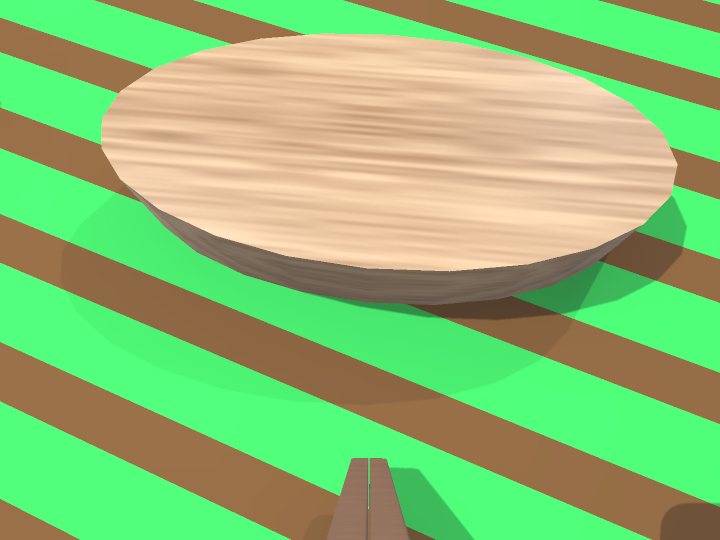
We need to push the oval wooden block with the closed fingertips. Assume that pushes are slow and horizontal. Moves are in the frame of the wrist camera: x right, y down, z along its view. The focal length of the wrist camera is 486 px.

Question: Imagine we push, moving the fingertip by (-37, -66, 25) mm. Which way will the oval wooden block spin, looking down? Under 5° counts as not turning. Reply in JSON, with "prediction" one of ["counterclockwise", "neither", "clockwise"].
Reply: {"prediction": "clockwise"}
